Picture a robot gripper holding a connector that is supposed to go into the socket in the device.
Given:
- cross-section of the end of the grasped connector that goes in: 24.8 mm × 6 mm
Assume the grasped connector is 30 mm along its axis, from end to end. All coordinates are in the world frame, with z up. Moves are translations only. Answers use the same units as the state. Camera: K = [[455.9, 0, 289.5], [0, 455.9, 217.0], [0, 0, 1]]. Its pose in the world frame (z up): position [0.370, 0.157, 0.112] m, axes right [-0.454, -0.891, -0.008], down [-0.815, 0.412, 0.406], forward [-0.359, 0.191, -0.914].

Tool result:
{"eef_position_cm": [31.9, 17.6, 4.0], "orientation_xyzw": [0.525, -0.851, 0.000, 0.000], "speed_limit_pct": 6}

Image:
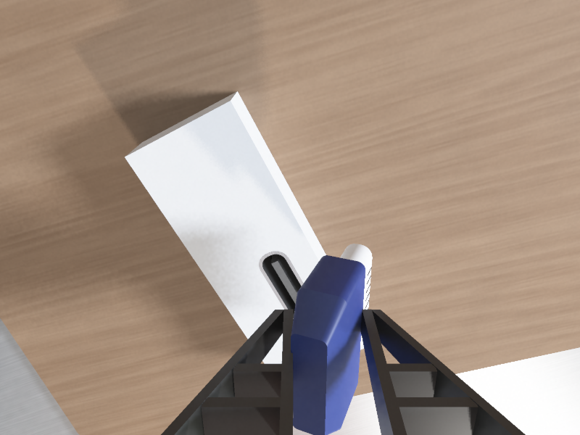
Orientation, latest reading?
[0.525, -0.851, 0.000, 0.000]

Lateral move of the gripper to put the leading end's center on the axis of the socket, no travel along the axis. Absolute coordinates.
[31.7, 19.3, 4.0]
